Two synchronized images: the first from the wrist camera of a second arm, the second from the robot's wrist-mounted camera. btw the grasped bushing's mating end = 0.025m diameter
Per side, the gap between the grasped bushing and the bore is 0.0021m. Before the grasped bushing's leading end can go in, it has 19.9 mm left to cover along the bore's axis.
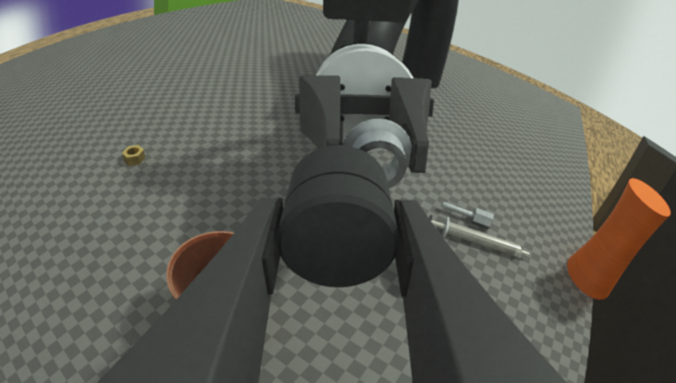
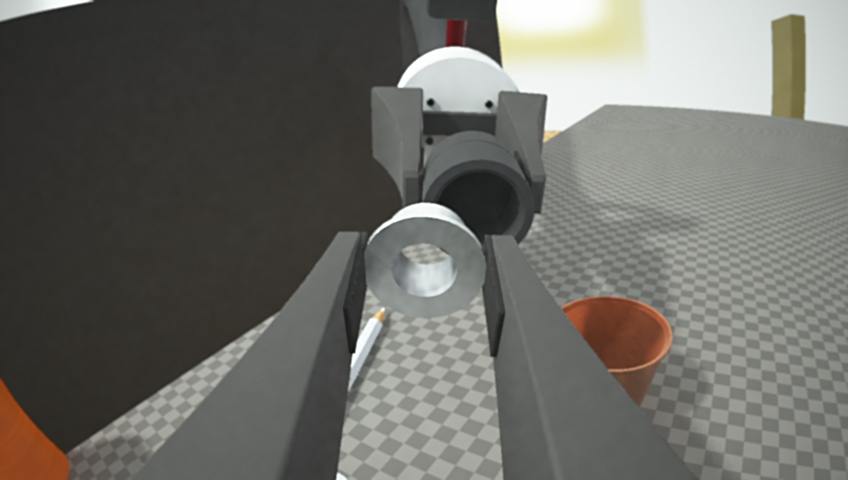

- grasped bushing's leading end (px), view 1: (378, 166)
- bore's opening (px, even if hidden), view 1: (338, 190)
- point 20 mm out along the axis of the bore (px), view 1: (339, 166)
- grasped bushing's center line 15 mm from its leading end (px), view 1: (377, 152)
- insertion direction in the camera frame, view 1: [-0.01, 0.53, -0.85]
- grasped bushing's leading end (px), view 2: (426, 240)
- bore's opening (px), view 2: (479, 213)
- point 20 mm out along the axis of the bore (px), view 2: (485, 243)
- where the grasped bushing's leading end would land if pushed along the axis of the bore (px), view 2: (427, 211)
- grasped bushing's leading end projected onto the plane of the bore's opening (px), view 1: (383, 190)
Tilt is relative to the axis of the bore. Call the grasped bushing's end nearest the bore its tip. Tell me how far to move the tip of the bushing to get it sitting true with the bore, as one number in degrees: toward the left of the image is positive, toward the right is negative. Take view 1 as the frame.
-2°
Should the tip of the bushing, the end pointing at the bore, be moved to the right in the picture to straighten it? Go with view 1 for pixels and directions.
Yes
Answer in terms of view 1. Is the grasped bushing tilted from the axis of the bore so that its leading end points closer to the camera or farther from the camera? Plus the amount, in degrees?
closer, 1°
